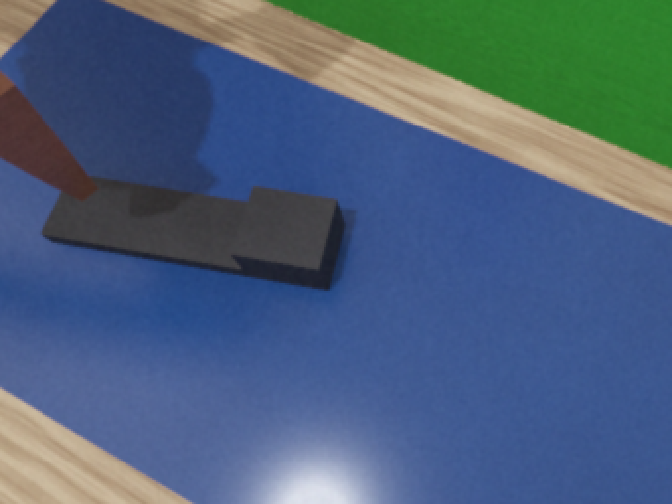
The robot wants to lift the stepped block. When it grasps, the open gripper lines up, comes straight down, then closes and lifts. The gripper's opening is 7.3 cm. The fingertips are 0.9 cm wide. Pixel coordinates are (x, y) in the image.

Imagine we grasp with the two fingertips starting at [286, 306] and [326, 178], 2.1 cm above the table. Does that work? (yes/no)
yes
